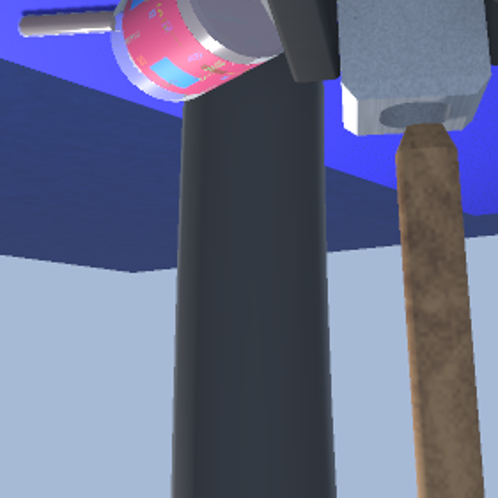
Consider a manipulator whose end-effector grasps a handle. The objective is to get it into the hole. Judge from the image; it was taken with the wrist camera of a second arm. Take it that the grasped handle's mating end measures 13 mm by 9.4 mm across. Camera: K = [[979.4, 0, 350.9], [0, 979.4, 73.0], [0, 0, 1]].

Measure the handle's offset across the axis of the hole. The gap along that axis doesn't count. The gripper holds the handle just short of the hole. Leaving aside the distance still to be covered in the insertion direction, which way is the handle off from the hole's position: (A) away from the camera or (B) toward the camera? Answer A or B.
A
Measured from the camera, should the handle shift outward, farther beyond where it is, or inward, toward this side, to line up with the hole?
Inward
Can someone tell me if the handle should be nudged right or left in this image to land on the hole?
It should be nudged left.
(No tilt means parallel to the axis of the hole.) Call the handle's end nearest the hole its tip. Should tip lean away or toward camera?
away
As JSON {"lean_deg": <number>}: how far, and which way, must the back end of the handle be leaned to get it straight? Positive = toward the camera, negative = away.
{"lean_deg": 7}
